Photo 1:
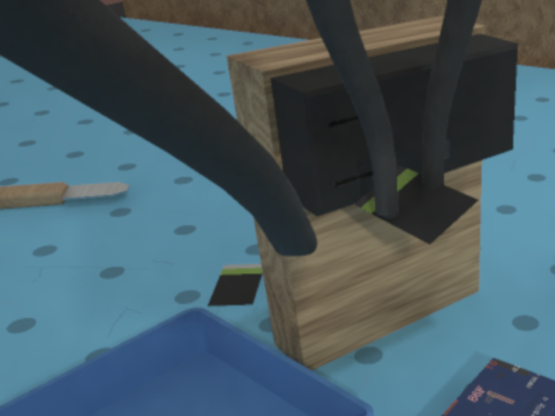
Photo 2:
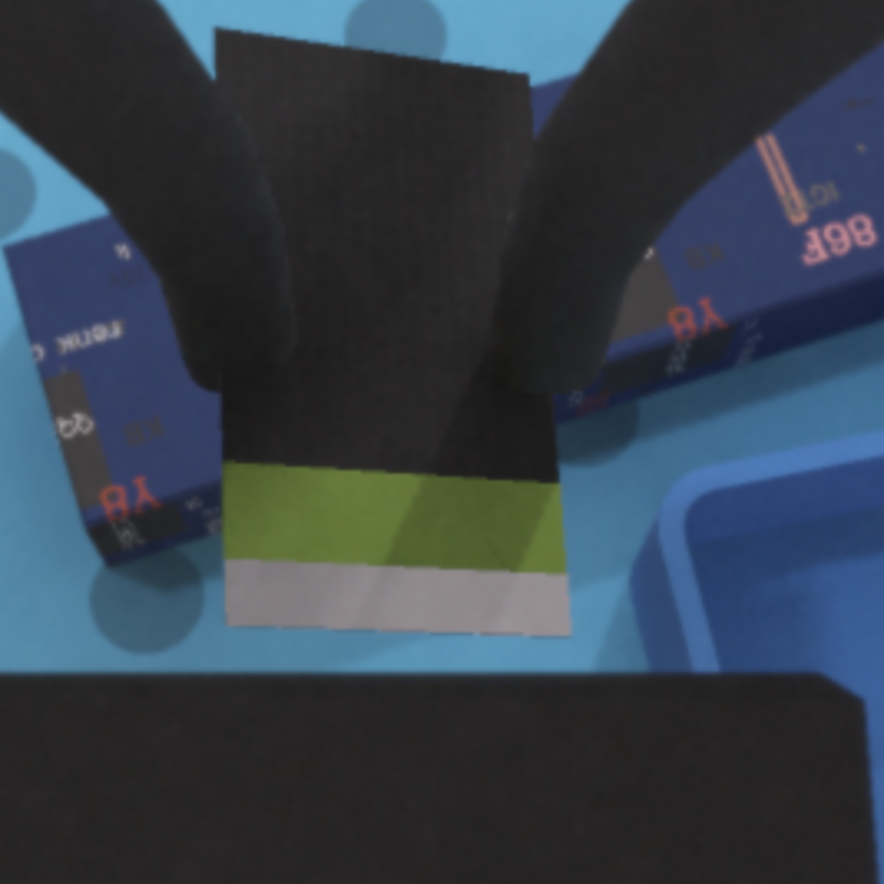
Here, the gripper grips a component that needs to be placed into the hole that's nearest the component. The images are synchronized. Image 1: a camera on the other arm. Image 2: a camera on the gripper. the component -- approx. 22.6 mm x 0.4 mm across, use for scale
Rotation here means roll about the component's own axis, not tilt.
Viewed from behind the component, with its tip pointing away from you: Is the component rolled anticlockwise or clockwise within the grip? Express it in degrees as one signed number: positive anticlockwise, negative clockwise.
21

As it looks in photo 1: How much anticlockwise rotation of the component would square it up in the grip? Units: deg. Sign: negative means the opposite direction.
-21

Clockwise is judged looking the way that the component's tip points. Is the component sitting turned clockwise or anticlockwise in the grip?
anticlockwise
